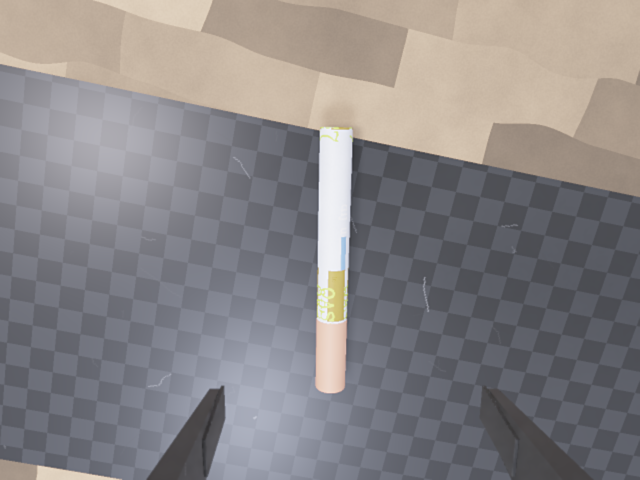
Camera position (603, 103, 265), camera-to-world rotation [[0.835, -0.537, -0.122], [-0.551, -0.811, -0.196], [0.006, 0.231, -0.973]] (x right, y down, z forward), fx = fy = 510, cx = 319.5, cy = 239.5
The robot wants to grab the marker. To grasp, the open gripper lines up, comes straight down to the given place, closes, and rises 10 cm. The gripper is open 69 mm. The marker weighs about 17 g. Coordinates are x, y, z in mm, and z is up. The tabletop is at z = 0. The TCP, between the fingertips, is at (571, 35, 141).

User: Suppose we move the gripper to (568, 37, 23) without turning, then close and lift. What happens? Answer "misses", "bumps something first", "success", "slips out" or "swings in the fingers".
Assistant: misses

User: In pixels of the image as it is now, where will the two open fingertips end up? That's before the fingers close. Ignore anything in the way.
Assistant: (260, 273) and (399, 273)

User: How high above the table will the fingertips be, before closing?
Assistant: 23 mm

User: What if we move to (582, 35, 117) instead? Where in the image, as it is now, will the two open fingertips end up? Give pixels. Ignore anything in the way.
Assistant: (266, 342) and (486, 342)

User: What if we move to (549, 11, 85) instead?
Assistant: (240, 398) and (417, 398)

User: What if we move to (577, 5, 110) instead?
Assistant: (309, 409) and (512, 409)

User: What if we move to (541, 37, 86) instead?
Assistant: (183, 358) and (365, 358)

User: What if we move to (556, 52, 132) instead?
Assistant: (152, 367) and (395, 367)

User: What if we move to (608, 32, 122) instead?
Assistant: (344, 312) and (574, 313)

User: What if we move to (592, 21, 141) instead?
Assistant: (319, 403) and (574, 403)
